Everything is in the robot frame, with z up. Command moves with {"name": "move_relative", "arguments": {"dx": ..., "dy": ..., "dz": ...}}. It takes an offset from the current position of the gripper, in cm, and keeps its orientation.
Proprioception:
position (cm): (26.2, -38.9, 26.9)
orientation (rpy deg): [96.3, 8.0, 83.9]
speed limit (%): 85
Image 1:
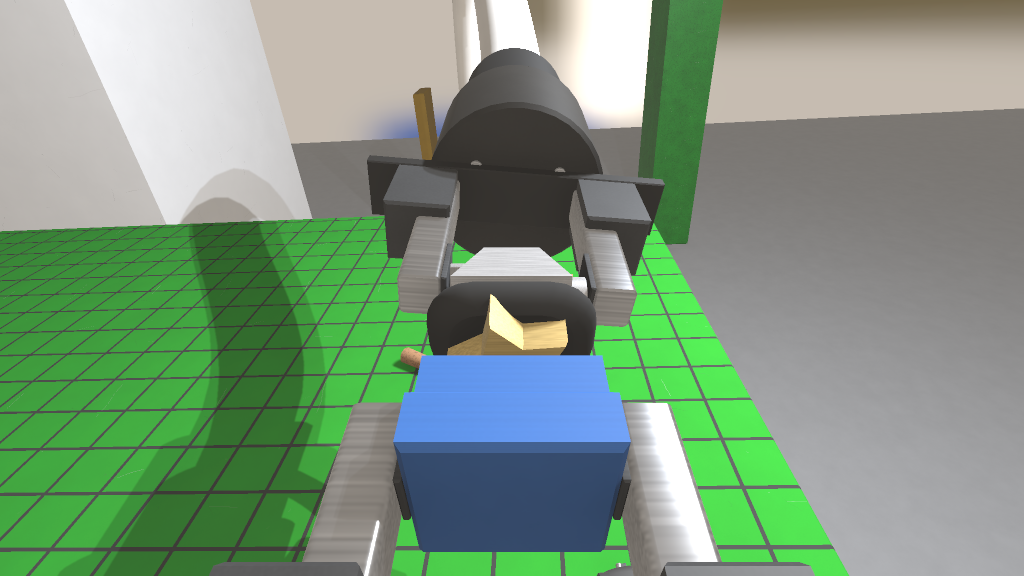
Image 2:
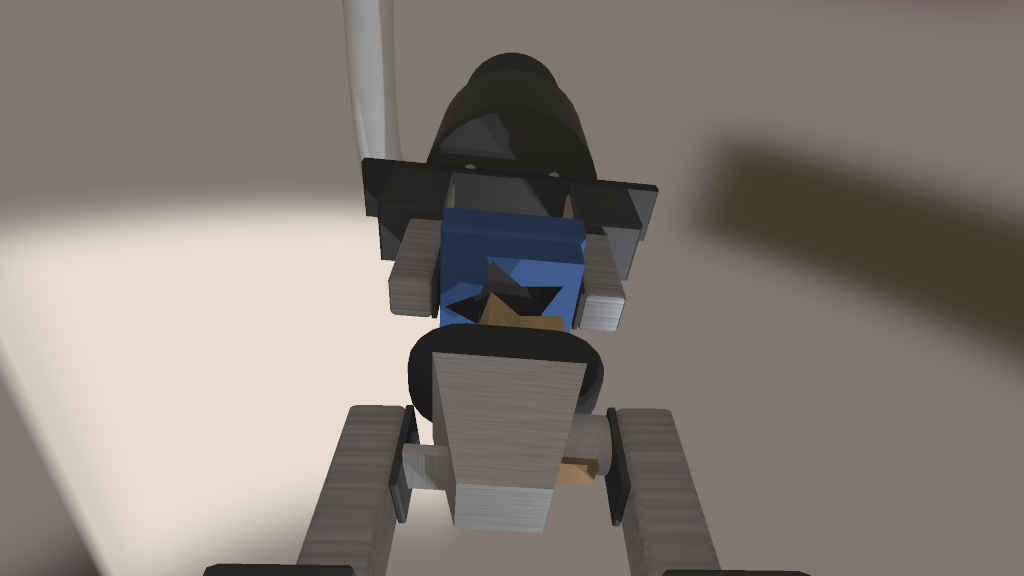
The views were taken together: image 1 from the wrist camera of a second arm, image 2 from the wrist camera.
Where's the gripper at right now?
(26.2, -38.9, 26.9)
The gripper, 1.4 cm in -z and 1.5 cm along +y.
{"name": "move_relative", "arguments": {"dx": 0.0, "dy": 1.5, "dz": -1.4}}
